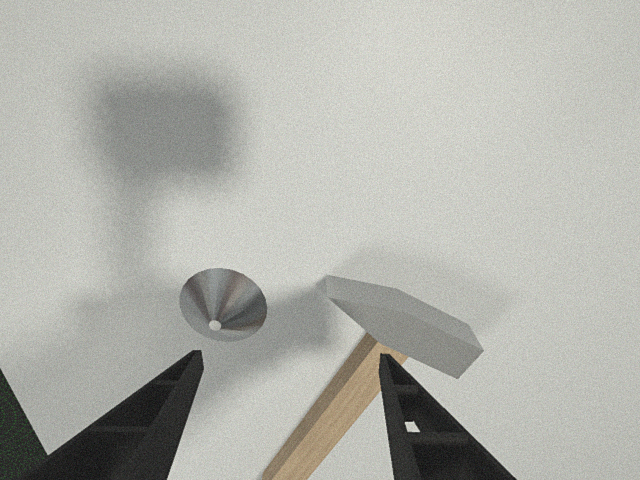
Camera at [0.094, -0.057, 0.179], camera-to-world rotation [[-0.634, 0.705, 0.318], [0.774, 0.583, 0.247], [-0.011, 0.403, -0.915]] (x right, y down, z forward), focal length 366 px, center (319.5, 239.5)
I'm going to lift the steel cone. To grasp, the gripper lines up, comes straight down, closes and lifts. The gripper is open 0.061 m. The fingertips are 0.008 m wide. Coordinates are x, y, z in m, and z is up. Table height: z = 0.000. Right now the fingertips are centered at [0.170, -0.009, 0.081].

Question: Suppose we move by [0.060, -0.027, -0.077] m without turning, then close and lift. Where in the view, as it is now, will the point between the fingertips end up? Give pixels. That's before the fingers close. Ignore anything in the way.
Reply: [200, 305]

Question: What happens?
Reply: A finger hits the steel cone on the way in.

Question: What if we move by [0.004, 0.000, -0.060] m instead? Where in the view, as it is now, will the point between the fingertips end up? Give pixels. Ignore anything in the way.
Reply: [296, 280]

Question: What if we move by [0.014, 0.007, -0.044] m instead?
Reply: [293, 320]

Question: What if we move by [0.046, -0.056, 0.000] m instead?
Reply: [83, 360]

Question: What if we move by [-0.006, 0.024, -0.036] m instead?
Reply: [348, 322]
